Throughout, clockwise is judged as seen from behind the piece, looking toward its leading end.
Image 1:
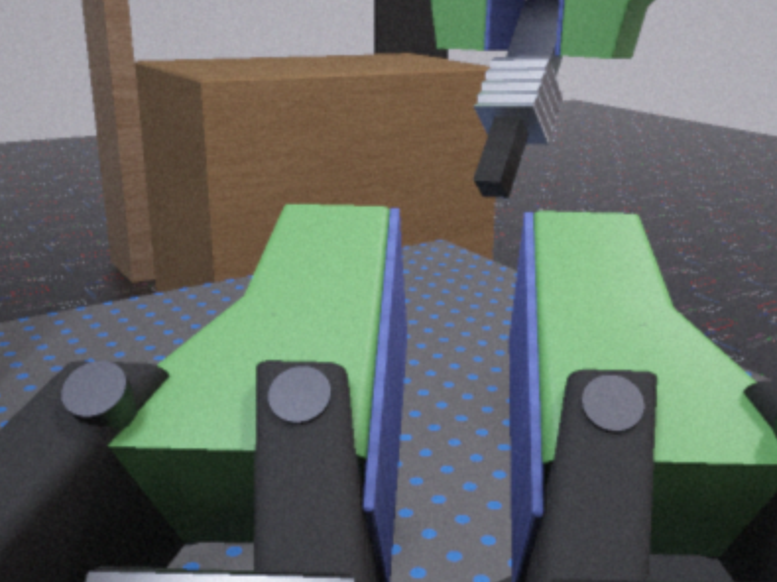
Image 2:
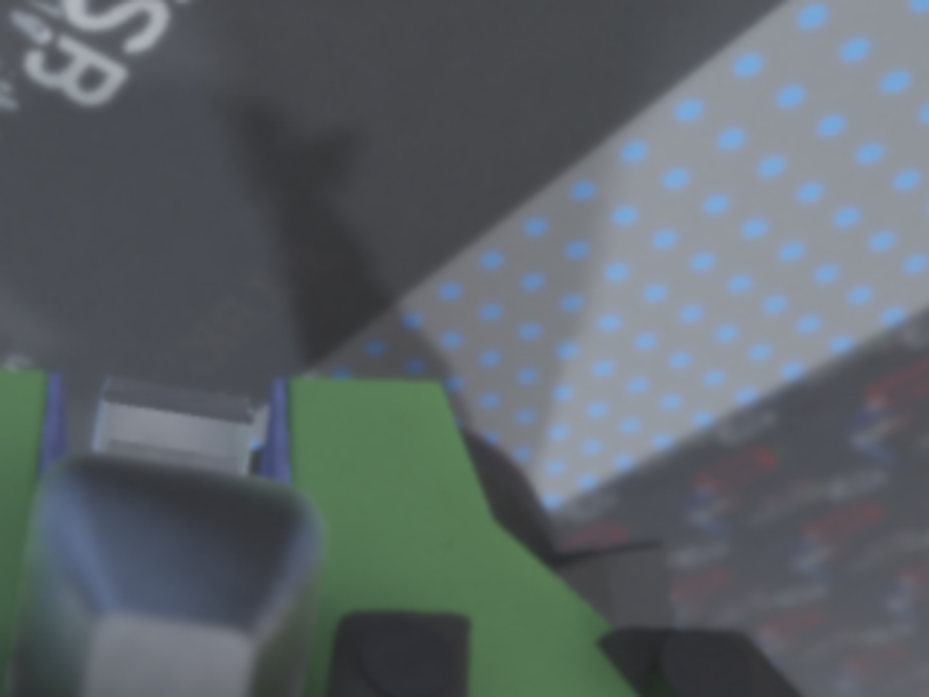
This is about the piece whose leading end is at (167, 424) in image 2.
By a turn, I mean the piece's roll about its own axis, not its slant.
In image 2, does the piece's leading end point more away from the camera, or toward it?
Away
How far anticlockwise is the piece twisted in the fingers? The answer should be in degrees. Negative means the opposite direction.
-7
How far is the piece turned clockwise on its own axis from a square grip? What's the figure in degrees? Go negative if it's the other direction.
7
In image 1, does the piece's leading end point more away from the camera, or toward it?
Toward
